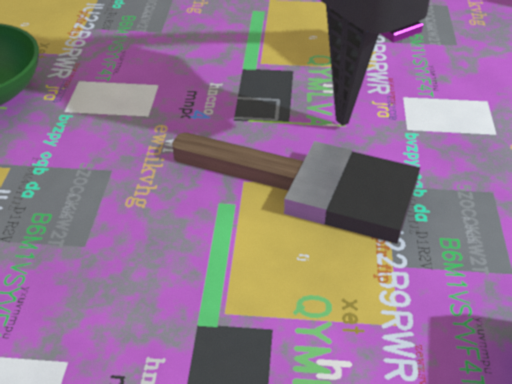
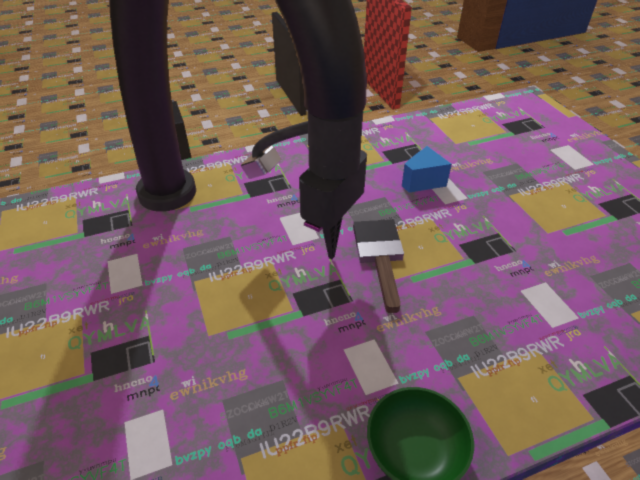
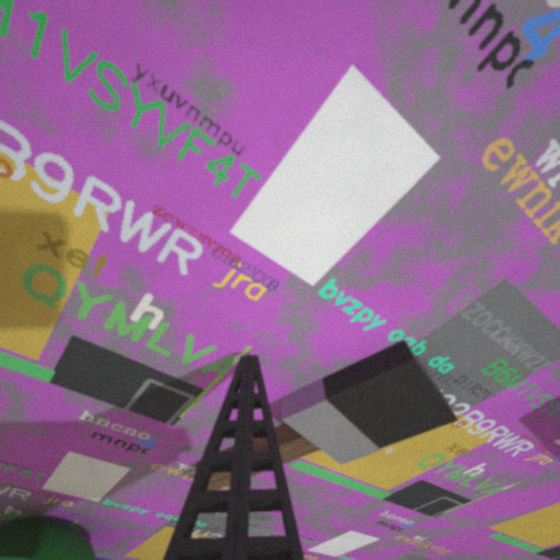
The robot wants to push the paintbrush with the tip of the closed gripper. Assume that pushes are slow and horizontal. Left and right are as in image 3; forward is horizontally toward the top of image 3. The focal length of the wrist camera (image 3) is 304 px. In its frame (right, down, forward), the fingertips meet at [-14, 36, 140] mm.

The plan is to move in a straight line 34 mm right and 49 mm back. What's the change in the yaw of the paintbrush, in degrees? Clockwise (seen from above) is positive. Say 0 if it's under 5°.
0

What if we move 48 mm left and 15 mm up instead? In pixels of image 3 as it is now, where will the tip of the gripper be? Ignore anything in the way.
[132, 389]

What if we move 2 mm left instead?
[244, 359]
